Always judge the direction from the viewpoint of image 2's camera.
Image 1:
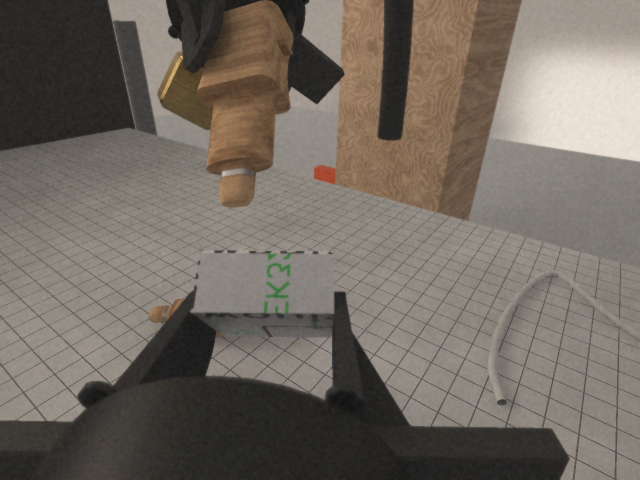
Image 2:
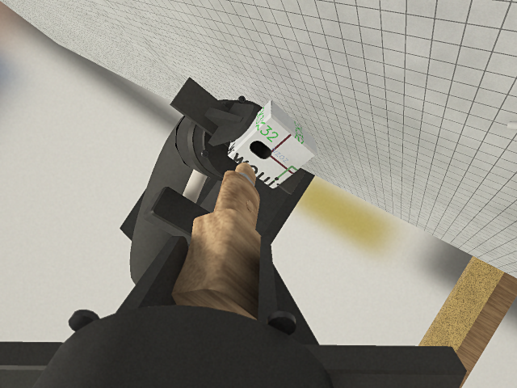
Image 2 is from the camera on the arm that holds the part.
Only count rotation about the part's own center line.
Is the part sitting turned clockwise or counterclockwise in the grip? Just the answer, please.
counterclockwise
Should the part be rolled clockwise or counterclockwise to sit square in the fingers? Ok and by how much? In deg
29° clockwise
